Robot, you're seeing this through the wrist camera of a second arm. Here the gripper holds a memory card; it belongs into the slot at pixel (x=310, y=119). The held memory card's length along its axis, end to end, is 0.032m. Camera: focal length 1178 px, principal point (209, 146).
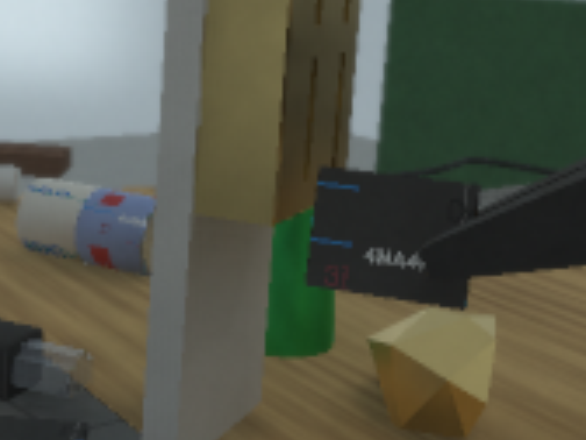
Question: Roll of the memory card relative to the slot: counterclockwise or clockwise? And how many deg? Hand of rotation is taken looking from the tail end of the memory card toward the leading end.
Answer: Clockwise, 11 degrees

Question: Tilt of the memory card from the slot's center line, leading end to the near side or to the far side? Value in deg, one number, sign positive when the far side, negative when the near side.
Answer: -1

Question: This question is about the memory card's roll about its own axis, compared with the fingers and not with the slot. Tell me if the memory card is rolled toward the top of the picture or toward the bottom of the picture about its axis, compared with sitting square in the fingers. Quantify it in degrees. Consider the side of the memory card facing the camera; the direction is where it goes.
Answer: Up, 11 degrees

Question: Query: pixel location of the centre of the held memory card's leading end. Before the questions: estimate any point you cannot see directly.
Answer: (313, 225)

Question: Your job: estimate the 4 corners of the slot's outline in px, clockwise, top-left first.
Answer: (312, 57), (318, 56), (308, 179), (302, 182)

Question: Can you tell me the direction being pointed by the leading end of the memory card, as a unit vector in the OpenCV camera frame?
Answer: [-0.92, -0.11, 0.38]

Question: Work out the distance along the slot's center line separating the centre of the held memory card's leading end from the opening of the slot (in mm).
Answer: 3.7 mm

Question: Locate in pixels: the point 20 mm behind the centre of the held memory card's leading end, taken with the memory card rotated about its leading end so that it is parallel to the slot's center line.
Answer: (410, 240)

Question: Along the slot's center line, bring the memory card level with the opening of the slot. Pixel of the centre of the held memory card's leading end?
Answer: (295, 222)
